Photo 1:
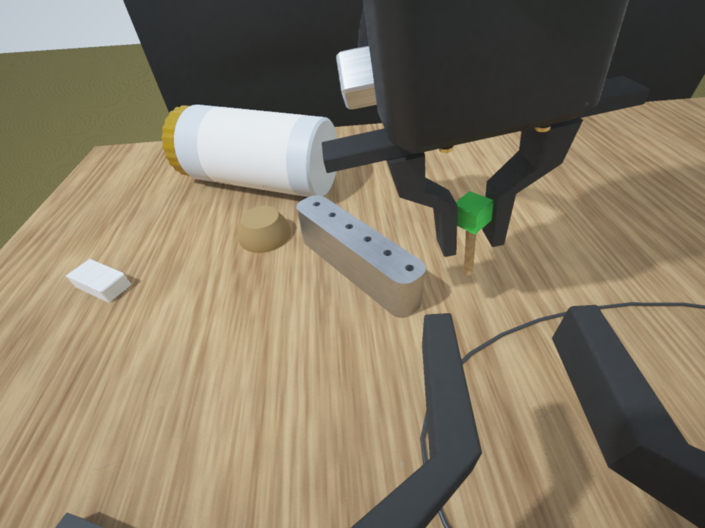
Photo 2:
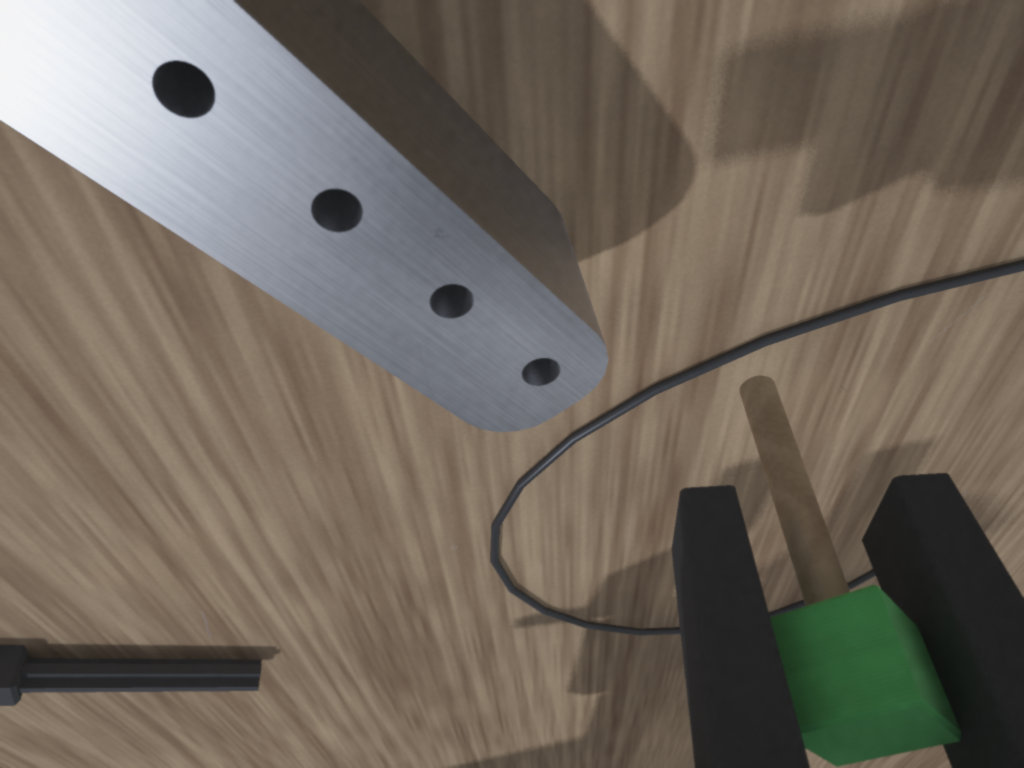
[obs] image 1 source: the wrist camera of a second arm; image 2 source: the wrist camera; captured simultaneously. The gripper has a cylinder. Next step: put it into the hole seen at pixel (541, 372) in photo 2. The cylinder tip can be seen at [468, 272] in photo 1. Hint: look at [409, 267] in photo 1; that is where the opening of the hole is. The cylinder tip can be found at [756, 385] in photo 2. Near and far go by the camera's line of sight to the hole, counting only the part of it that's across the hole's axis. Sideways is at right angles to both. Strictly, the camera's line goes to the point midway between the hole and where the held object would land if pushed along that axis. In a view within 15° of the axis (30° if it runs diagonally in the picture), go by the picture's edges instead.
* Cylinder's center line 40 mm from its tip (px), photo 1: [472, 215]
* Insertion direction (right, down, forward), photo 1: [0.04, 0.71, 0.70]
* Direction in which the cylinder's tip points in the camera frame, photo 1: [0.17, 0.70, 0.70]
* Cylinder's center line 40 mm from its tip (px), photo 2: [848, 660]
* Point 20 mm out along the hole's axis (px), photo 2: [570, 495]
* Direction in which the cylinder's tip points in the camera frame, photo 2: [-0.01, -0.73, 0.69]
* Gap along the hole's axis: 0.4 mm
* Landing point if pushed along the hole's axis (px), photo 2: [755, 383]
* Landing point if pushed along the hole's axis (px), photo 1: [468, 273]
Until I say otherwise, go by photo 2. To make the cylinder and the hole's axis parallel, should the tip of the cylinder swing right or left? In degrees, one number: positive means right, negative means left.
-7
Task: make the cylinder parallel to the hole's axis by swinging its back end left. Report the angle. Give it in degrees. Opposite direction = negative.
-7
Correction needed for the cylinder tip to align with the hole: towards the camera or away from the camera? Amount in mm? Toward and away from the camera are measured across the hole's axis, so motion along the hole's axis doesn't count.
Towards, 17.9 mm
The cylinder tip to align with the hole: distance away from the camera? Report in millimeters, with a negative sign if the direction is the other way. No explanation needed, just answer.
-17.9
